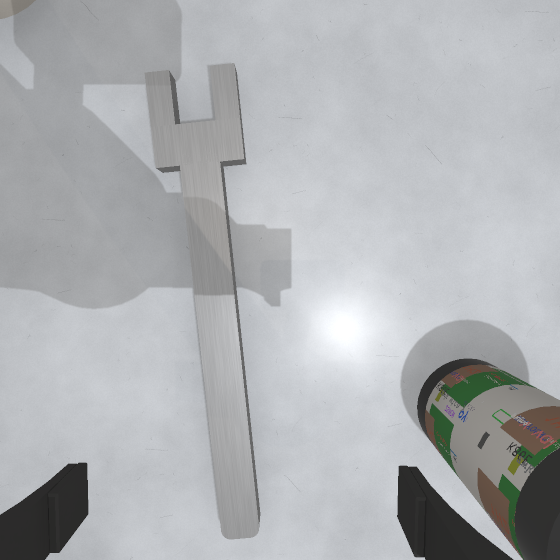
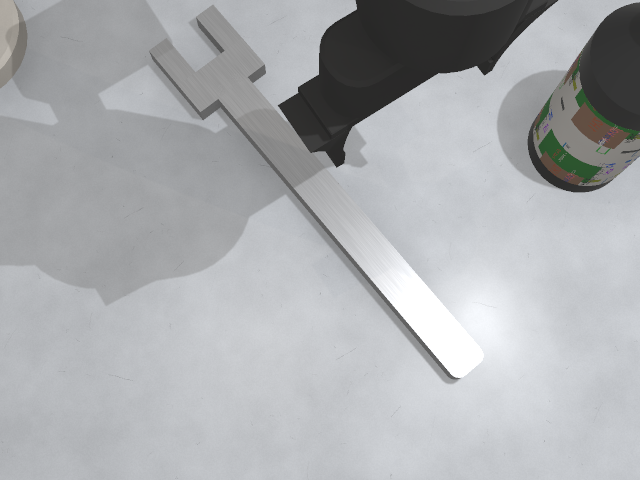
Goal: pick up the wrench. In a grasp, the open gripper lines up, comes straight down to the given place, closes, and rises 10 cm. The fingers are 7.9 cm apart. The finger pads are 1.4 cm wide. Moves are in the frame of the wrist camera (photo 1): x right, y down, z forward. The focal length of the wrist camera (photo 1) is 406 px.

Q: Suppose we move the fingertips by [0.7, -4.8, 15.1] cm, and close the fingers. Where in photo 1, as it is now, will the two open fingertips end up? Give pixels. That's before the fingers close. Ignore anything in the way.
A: [212, 288] and [338, 289]

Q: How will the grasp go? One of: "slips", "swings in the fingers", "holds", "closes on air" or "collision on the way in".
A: collision on the way in

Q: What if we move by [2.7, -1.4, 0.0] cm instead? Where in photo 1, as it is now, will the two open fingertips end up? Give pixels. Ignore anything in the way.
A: [193, 433] and [502, 436]
